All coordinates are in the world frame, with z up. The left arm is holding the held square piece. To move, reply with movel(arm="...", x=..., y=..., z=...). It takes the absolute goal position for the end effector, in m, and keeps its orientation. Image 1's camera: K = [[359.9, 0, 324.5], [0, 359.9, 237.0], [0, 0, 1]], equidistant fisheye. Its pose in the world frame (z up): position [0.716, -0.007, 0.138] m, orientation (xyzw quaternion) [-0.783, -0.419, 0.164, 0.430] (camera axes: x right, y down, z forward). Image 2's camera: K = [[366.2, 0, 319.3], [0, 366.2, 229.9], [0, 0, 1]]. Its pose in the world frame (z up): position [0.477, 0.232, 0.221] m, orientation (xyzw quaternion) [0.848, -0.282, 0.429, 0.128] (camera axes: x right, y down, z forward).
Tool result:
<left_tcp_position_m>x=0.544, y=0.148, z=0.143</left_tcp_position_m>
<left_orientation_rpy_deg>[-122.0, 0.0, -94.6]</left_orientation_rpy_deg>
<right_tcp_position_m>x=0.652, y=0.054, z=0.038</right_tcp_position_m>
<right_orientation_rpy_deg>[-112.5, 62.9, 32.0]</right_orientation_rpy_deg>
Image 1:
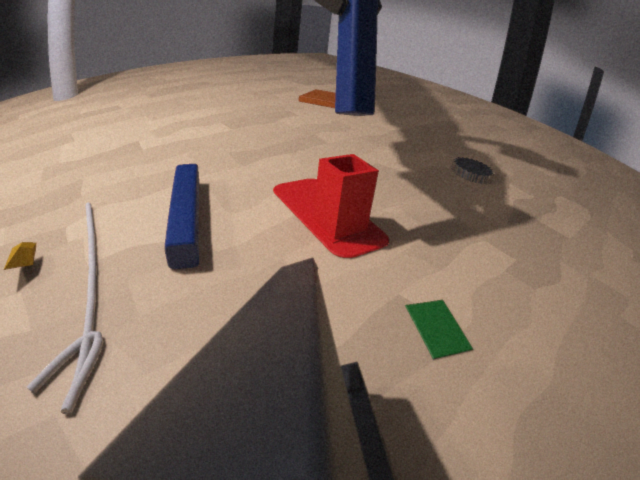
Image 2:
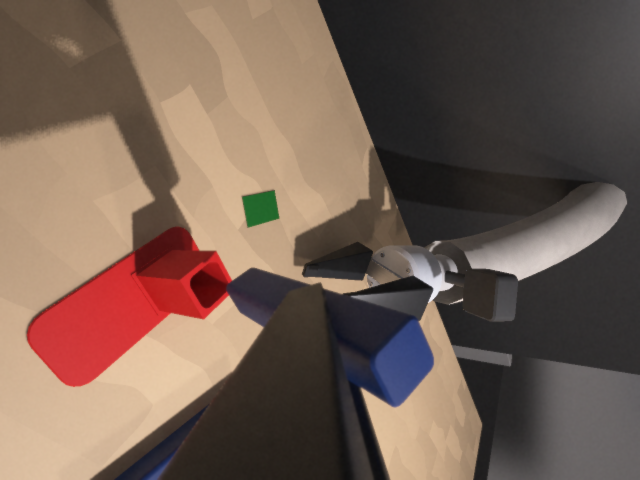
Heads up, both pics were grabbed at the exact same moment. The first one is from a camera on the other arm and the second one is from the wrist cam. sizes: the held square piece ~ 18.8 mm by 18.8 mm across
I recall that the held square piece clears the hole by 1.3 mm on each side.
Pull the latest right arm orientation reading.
[-112.5, 62.9, 32.0]

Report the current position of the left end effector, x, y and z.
x=0.544, y=0.148, z=0.143
